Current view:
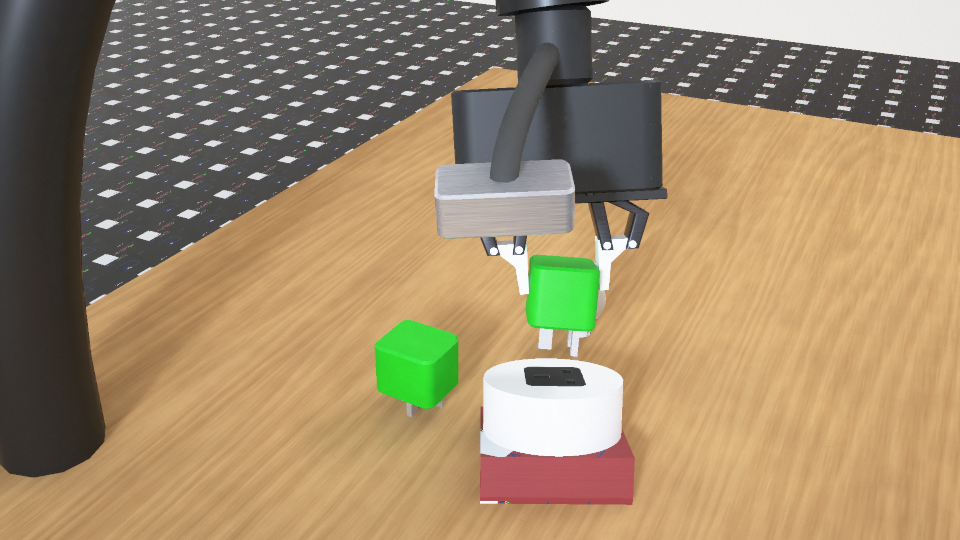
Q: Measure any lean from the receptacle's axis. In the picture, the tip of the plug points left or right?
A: left

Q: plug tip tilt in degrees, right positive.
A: -4

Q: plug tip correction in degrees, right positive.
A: 4

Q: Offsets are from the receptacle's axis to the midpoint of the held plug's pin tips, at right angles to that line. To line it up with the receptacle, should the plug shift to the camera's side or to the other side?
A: the other side

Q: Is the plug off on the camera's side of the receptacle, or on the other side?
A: the camera's side

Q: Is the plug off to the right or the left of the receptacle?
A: It's off to the right.

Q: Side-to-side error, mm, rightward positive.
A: 1.2 mm
